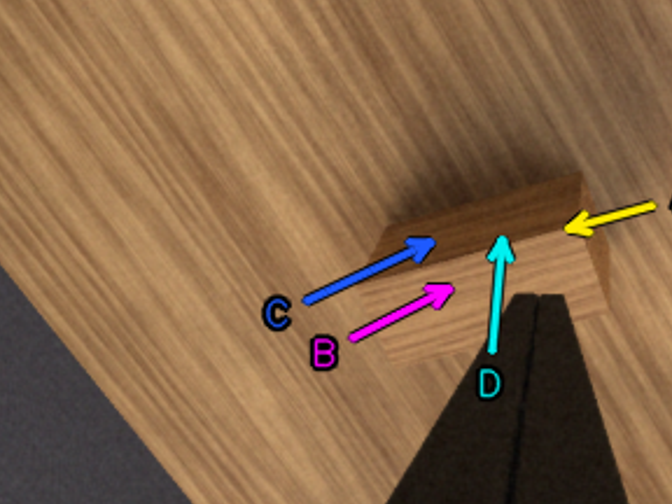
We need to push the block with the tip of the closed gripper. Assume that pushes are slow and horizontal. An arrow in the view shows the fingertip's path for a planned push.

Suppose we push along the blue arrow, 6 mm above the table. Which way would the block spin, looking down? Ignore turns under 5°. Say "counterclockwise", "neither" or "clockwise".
clockwise

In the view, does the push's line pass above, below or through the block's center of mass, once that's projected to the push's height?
Above it

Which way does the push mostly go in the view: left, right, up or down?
right
